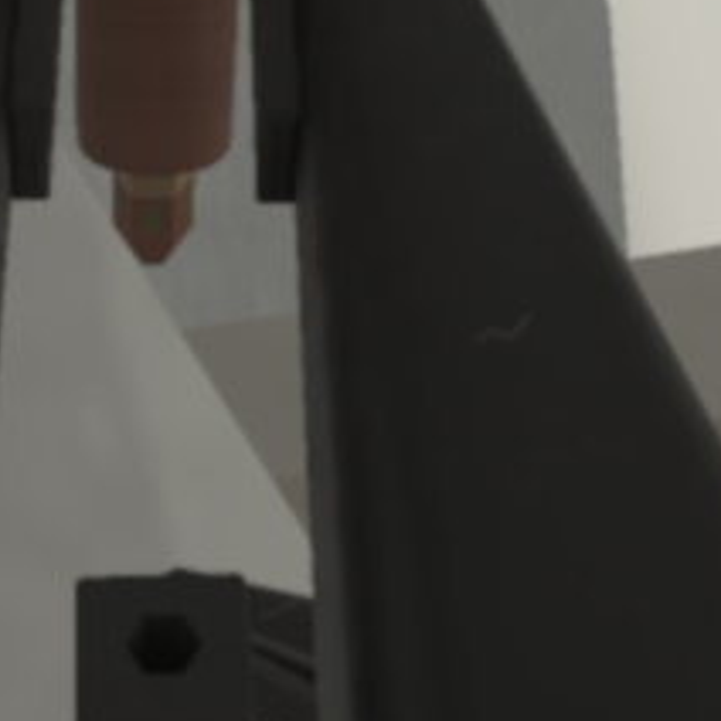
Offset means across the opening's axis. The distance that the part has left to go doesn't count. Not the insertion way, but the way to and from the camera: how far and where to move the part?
4.0 mm closer to the camera
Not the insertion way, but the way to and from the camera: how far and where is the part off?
4.0 mm too far from the camera
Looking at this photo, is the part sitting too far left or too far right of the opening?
It's sitting too far left.
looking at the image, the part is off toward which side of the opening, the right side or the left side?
the left side
